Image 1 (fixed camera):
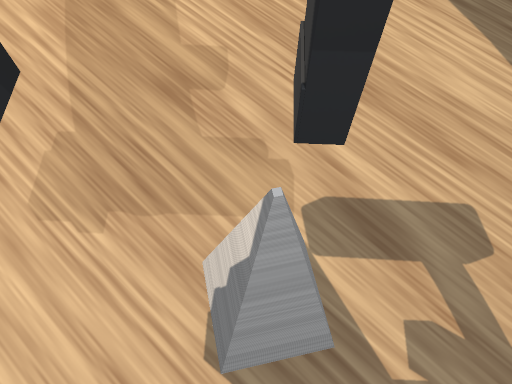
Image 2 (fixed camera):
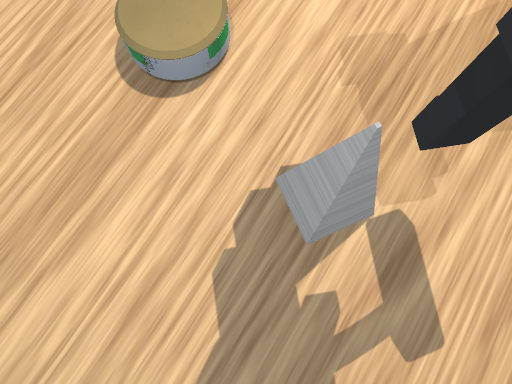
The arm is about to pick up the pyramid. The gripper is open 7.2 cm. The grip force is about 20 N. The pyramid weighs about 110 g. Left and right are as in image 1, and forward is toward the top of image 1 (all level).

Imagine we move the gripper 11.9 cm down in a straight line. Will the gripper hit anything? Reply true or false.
true
